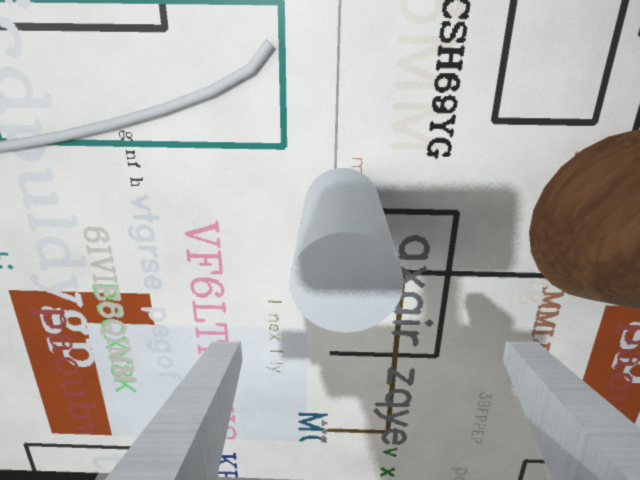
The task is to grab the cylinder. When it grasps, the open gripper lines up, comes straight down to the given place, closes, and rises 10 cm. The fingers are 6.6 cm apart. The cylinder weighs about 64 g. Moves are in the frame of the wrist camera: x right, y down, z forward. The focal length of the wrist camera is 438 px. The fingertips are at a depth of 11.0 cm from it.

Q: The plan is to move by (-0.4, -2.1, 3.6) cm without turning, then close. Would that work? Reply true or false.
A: true
